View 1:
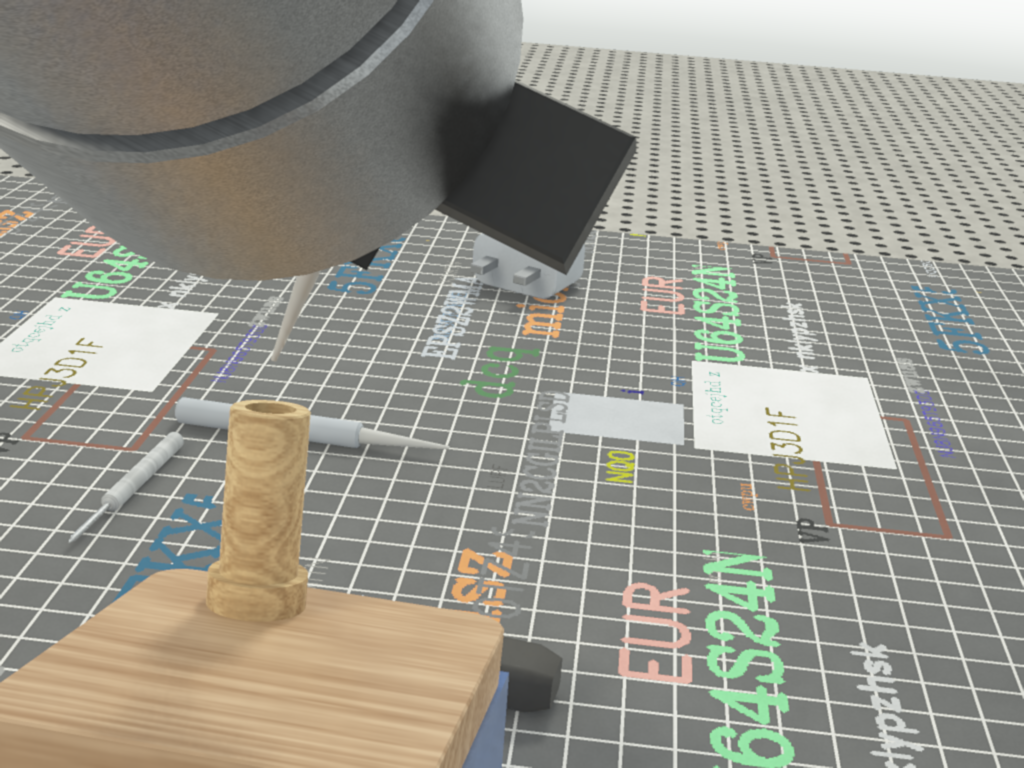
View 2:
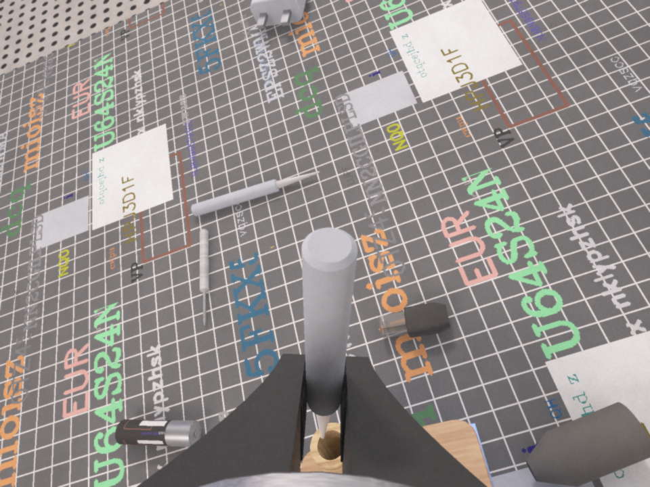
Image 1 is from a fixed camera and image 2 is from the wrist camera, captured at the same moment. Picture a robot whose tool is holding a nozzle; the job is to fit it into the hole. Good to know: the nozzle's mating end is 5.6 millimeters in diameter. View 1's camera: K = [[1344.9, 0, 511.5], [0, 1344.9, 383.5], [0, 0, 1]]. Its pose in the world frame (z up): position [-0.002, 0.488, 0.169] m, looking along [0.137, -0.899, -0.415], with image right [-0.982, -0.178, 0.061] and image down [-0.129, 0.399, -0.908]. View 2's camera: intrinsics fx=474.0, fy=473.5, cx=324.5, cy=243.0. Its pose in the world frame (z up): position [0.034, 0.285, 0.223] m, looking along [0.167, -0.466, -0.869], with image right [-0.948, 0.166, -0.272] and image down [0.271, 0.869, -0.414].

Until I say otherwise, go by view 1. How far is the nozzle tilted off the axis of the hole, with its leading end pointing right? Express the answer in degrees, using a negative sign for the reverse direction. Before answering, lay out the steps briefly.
Leading end at [273, 360]
10 mm back along its center line: [292, 312]
If it were straight, that would be at [277, 307]
The difference has a component of 15.4 px right
At about 5.46 px/mm, that's 15.4 / 5.46 = 2.8 mm
Its rear end leans asin(2.8 / 10) = 16° that way, so its leading end points left
=> -16

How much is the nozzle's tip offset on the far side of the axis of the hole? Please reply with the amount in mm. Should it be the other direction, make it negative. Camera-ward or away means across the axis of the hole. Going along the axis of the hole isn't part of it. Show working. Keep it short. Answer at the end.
View 1: leading end at [273, 360], hole at [270, 408]
View 2: leading end at [322, 437], hole at [331, 444]
Let g be the gap along the axis, d the offset away from view 1's camera, and s the offset to the right in view 1
s ≈ -0.1 mm
In view 1 it looks 9.0 mm out along the axis: 0.98 g + 0.21 d = 9.0
In view 2 it looks 3.6 mm out along the axis: 0.41 g + 0.86 d - 0.3 s = 3.6
Solving: g = 9.2 mm, d = -0.3 mm
=> -0.3

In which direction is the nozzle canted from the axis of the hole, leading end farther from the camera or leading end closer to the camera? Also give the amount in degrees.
Farther, 9°
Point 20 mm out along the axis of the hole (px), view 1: [278, 303]
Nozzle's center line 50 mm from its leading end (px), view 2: [324, 371]
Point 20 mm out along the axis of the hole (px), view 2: [311, 424]
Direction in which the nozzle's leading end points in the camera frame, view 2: [-0.02, 0.63, 0.78]
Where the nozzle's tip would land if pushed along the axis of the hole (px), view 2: [331, 445]
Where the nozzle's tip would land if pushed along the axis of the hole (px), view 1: [270, 408]

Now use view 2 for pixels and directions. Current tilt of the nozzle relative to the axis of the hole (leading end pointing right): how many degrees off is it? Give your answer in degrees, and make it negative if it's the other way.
-19

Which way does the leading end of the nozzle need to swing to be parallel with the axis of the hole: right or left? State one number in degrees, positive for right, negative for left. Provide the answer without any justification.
19
